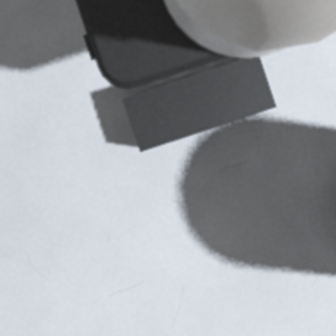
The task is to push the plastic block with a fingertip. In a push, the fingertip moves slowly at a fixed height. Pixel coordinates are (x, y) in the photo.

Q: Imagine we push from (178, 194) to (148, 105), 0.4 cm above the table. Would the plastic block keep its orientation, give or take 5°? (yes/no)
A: no

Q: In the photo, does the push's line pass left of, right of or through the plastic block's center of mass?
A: Left of it

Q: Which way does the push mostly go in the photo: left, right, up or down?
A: up
